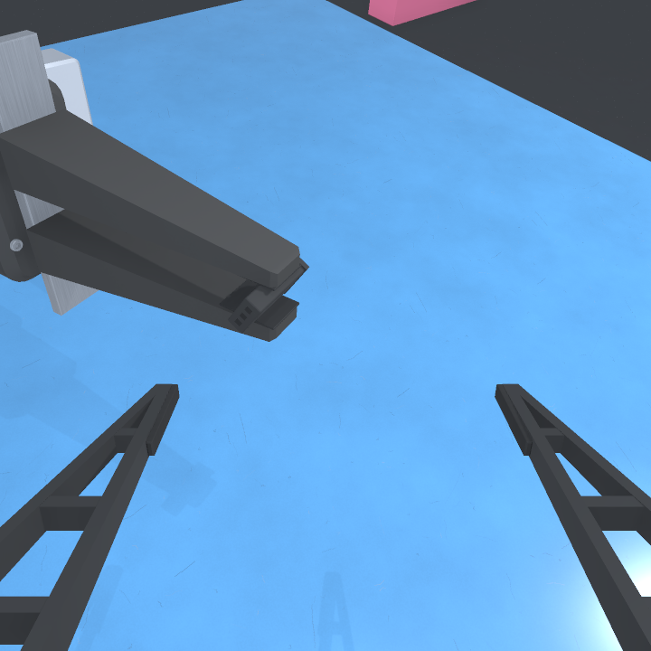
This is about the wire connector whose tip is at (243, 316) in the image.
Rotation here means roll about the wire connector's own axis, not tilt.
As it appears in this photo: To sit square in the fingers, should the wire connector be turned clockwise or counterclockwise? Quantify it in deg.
counterclockwise, 30 deg
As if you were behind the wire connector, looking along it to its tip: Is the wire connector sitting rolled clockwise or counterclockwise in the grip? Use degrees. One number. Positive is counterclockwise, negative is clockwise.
30
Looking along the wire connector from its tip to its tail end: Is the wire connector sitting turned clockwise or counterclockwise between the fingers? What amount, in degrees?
clockwise, 30 deg
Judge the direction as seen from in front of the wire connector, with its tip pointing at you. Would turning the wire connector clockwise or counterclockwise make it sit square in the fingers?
counterclockwise
